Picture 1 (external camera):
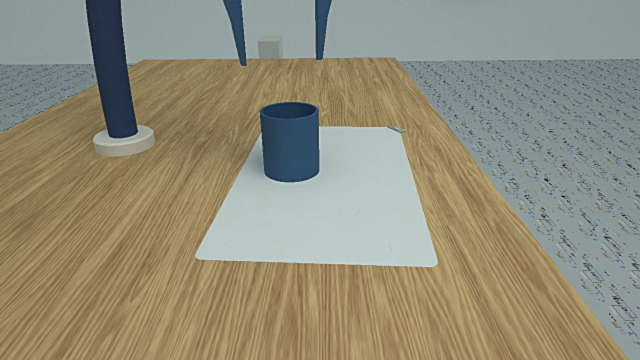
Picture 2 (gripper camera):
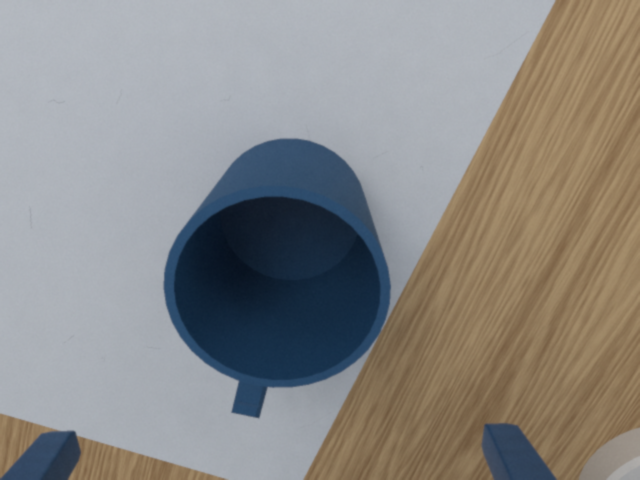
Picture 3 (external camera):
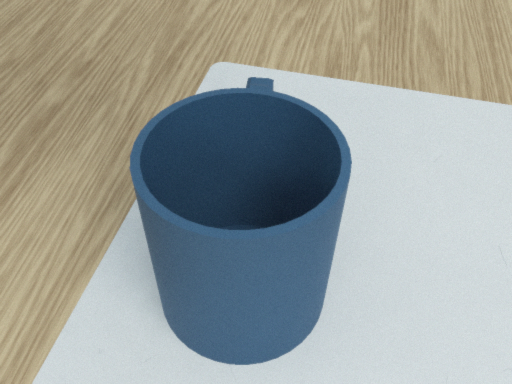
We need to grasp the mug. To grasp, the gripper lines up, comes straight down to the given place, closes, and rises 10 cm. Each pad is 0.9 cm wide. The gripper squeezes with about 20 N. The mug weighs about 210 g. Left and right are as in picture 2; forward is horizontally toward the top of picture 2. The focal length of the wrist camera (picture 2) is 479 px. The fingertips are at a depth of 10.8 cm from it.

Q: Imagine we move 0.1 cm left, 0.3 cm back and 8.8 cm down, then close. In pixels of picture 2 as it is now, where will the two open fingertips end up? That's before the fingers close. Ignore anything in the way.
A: (179, 279) and (408, 275)

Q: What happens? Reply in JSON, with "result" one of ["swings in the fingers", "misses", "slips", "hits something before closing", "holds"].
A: {"result": "holds"}
